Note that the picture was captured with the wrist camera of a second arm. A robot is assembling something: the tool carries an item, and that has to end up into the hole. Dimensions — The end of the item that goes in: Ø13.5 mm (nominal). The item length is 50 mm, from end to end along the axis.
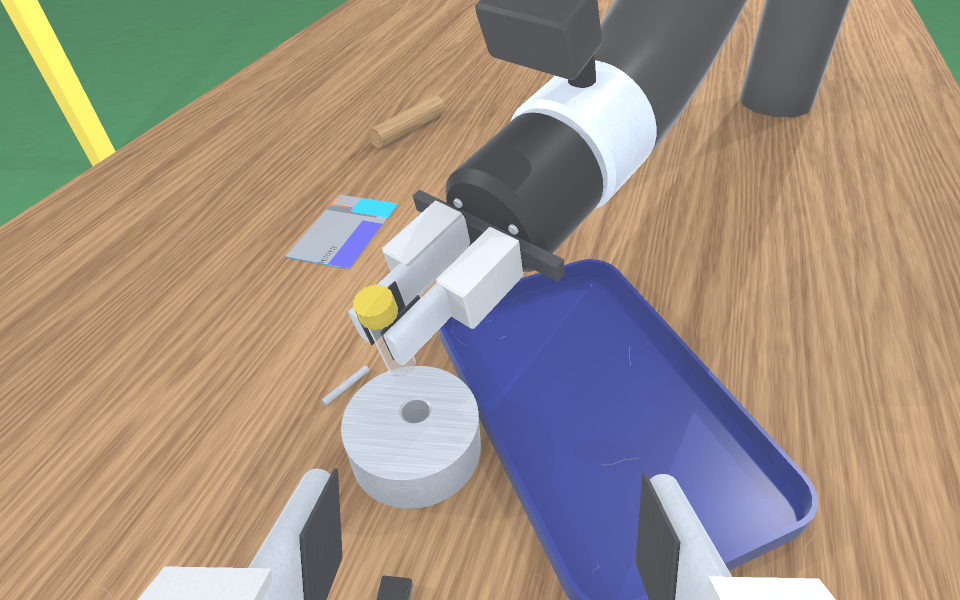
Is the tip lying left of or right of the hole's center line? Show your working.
Tip at (402, 365), hole at (415, 409)
Gap along the axis ≈ 31.9 mm
Pushed straight in, it lands at (410, 406)
Its miss has a component of 4.0 px left
Scale that way ≈ 1.98 px/mm
Offset = 4.0 / 1.98 = 2.0 mm
So: left

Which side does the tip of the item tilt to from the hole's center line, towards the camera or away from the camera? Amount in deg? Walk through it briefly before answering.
If it were straight, the item would be seen about 42° from end-on
It's seen about 35° from end-on
Its tail end leans 42 - 35 = 7° towards the camera, so its tip points away from the camera
So: away, 7°

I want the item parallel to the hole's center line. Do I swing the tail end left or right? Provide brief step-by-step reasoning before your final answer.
Tip at (402, 365)
50 mm back along its center line: (373, 301)
If it were straight, that would be at (386, 286)
The difference has a component of 15.6 px left
At about 2.45 px/mm, that's 15.6 / 2.45 = 6.4 mm
Its tail end leans asin(6.4 / 50) = 7° that way, so its tip points right
So: right

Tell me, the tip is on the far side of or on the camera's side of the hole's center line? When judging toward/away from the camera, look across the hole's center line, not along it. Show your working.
Tip at (402, 365), hole at (415, 409)
Gap along the axis ≈ 31.9 mm
Pushed straight in, it lands at (410, 406)
Its miss has a component of 4.7 px away from the camera
Scale that way ≈ 1.57 px/mm
Offset = 4.7 / 1.57 = 3.0 mm
So: far side

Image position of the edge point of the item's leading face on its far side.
(400, 355)

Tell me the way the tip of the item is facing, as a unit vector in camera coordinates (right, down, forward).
[0.14, 0.61, 0.78]

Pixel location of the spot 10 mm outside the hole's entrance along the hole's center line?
(413, 397)
